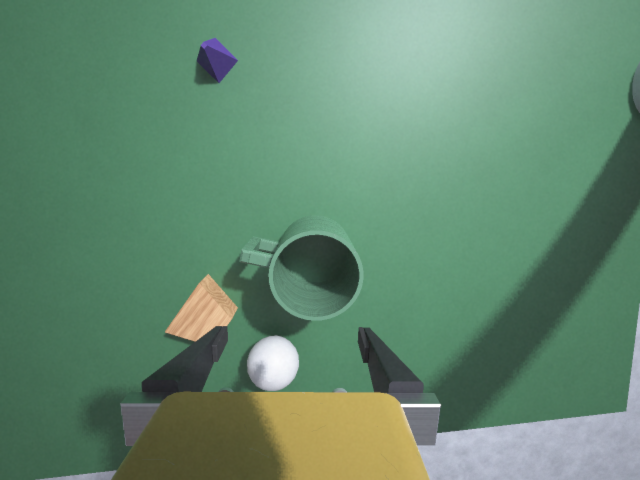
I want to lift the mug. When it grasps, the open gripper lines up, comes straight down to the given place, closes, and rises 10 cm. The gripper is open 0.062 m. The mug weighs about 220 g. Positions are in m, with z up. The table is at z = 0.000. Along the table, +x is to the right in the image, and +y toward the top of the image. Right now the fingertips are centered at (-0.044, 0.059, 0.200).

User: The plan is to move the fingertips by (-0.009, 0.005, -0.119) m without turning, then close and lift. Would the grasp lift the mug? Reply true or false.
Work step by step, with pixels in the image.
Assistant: Open fingertips: (253, 255) and (326, 257)
Their height above the table: 0.081 m
Way in: clear.
The fingers overlap it by 0.008 m from their tips.
Width at the pads: 0.007 m
Once gripped, the pads press on it head-on.
Weight: about 220 g
Center of mass: (309, 258), 0.033 m horizontally from the middle of where it's gripped
The pads can hold that.
Answer: true

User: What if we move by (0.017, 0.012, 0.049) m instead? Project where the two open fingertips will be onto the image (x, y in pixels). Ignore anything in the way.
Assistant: (237, 379) and (433, 380)

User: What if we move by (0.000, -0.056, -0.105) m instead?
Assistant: (265, 330) and (338, 330)

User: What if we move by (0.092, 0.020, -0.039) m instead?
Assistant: (399, 266) and (502, 267)

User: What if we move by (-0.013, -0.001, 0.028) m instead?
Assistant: (174, 373) and (334, 374)

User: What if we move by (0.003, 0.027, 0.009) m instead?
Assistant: (226, 285) and (369, 287)

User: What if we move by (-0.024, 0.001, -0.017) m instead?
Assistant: (189, 315) and (308, 317)

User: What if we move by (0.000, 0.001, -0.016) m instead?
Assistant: (235, 315) and (352, 317)

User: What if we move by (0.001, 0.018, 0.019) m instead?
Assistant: (215, 316) and (369, 317)
